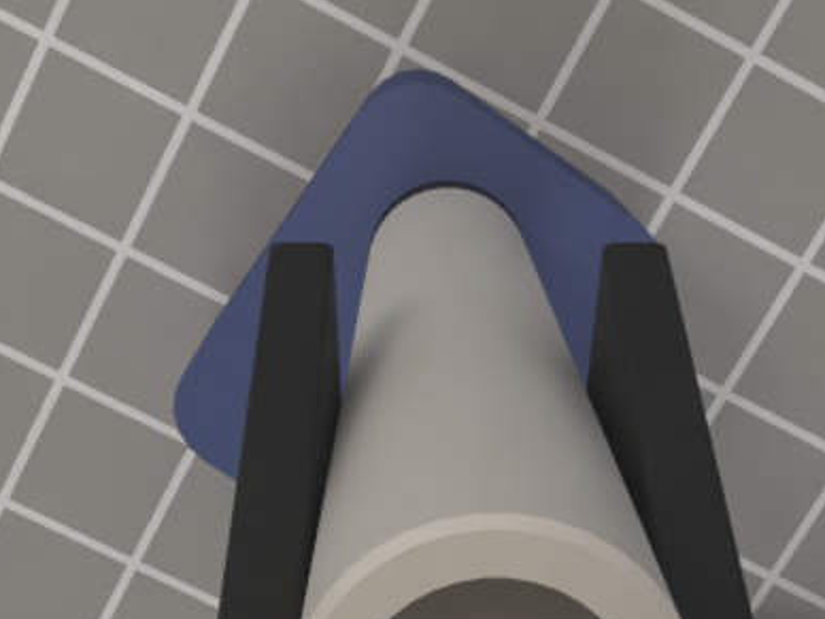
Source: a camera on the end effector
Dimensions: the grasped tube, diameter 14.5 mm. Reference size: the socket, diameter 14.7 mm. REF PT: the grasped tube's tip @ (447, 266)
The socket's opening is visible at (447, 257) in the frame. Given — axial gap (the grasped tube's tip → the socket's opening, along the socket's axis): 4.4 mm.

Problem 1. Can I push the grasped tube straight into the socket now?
Yes. It's lined up and straight, so guide it straight in.

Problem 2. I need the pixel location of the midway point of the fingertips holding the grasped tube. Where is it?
(463, 385)

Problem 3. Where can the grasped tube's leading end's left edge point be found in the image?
(368, 266)

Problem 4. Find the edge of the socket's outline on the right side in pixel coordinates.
(524, 257)

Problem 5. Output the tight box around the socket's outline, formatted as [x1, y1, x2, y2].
[369, 180, 524, 332]

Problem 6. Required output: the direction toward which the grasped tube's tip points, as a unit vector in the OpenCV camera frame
[0.00, -0.25, 0.97]

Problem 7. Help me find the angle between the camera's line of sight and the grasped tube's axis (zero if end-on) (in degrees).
12°

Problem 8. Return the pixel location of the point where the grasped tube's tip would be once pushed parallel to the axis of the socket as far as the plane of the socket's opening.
(446, 257)
